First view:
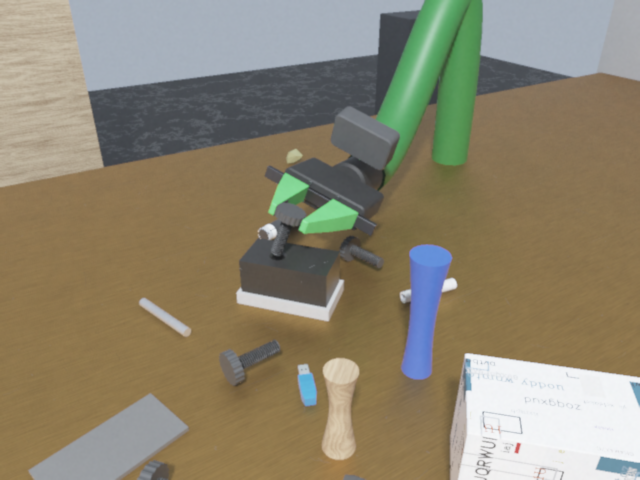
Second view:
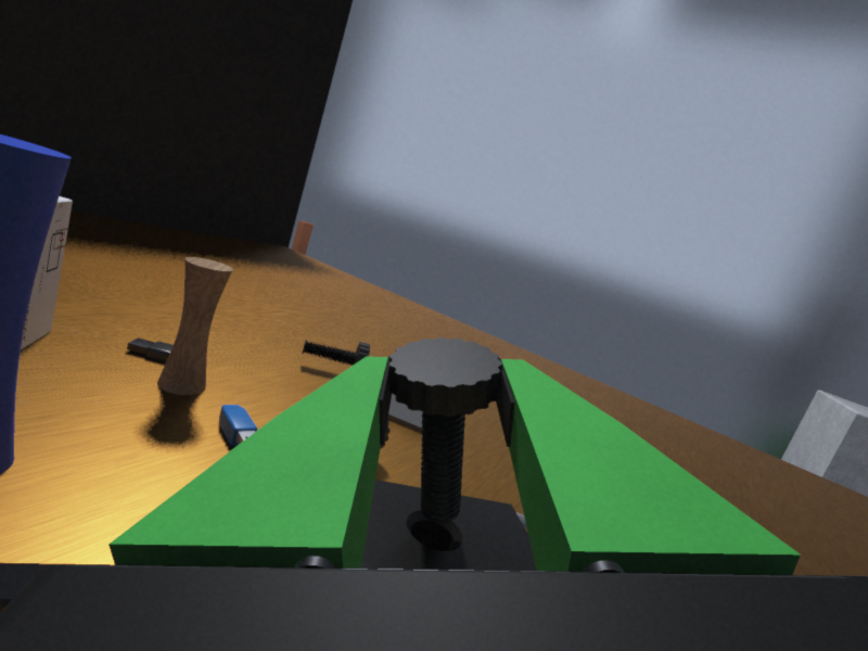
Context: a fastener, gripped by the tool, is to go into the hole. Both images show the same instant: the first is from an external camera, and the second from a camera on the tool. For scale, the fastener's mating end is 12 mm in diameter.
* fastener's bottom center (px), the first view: (276, 252)
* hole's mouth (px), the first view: (278, 255)
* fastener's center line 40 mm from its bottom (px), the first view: (288, 218)
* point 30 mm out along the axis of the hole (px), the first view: (277, 229)
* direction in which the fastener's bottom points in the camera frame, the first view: [-0.33, 0.82, 0.47]
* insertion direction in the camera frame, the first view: [0.00, 0.87, 0.50]
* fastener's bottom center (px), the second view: (440, 508)
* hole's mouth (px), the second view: (434, 529)
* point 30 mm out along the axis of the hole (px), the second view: (468, 438)
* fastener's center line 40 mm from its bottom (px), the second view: (444, 388)
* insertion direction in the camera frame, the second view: [-0.31, 0.93, 0.20]
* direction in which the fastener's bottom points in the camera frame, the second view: [-0.02, 0.93, 0.36]
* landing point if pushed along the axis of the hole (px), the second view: (434, 523)
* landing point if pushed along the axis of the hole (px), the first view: (276, 256)
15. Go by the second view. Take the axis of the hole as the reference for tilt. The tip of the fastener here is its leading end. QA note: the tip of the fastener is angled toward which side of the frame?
Right
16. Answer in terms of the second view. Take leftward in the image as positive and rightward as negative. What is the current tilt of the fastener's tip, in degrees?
-14.2°
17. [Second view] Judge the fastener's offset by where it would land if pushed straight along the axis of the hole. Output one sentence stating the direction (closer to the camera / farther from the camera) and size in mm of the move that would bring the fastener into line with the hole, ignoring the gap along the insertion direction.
Move it 2.6 mm closer to the camera.
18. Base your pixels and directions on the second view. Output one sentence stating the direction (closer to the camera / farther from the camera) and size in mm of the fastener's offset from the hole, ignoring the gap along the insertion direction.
The fastener is 2.6 mm farther from the camera.
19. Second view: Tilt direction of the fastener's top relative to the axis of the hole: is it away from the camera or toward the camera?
toward
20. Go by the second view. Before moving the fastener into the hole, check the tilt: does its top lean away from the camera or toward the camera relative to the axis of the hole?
toward
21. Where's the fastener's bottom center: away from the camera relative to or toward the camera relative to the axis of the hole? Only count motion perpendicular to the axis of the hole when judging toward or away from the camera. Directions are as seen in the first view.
toward
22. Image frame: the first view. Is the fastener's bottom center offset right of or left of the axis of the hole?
left
